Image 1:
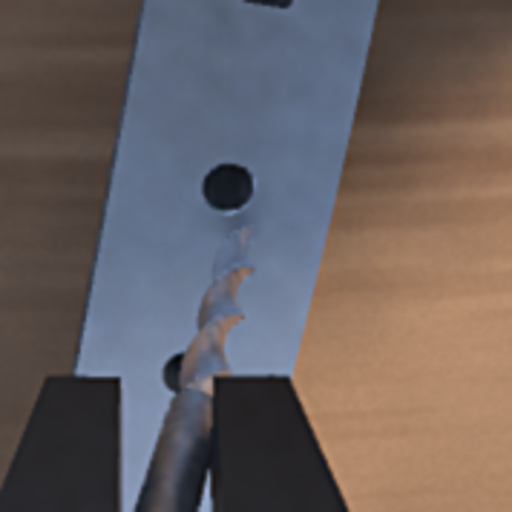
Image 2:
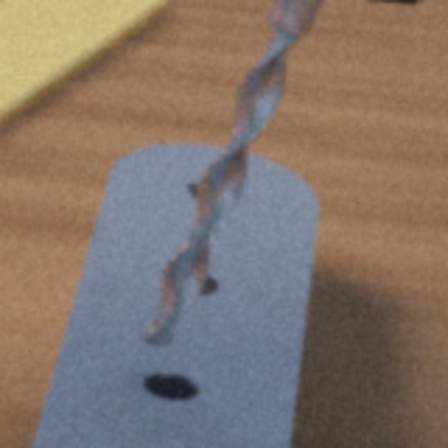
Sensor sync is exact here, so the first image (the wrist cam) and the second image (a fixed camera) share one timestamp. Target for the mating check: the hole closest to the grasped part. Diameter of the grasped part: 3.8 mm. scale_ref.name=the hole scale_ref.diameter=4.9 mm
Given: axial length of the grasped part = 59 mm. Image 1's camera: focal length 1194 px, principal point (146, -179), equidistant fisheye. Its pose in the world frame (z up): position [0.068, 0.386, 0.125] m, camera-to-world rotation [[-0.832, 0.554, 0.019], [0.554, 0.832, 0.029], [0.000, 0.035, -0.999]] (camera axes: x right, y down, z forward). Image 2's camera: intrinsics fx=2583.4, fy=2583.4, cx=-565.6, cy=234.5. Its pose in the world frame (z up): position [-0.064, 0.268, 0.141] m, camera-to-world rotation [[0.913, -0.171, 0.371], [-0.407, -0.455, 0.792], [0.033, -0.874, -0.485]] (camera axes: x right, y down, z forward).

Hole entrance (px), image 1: (228, 188)
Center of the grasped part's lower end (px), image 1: (242, 236)
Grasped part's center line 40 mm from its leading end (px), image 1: (179, 466)
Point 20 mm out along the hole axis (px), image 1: (245, 271)
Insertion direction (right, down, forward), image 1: [0.00, -0.03, 1.00]
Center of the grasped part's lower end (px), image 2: (157, 340)
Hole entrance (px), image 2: (170, 385)
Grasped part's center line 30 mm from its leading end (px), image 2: (275, 55)
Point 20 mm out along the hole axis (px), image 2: (209, 193)
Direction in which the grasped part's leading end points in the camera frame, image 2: [-0.20, 0.85, 0.49]
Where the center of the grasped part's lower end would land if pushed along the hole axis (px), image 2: (153, 361)
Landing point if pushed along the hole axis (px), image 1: (240, 227)
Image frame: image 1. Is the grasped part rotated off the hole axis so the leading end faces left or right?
Right
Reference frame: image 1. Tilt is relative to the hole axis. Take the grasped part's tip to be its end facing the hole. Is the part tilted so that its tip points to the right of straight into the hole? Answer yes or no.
yes
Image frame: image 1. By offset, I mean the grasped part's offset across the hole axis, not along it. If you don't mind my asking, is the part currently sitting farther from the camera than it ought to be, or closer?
farther
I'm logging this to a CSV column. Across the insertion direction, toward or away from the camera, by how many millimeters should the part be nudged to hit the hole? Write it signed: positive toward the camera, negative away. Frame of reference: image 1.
4.3
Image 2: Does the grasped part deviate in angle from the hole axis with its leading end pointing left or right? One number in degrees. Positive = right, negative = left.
-10
